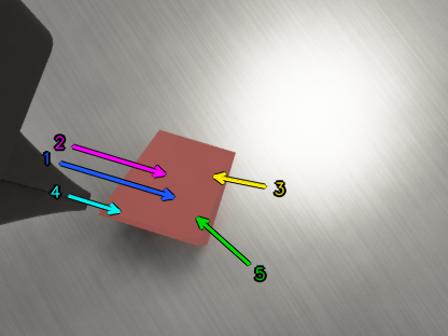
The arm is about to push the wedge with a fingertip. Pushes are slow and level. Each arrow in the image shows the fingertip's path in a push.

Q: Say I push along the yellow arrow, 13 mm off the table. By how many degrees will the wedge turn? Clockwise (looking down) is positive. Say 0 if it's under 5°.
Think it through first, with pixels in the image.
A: The push goes from (264, 186) to (215, 176).
In the image, it goes mostly left.
The center of mass is at (174, 196).
The push's line passes above the center of mass.
Pushing left, above the center of mass, turns it counterclockwise.
Answer: -16
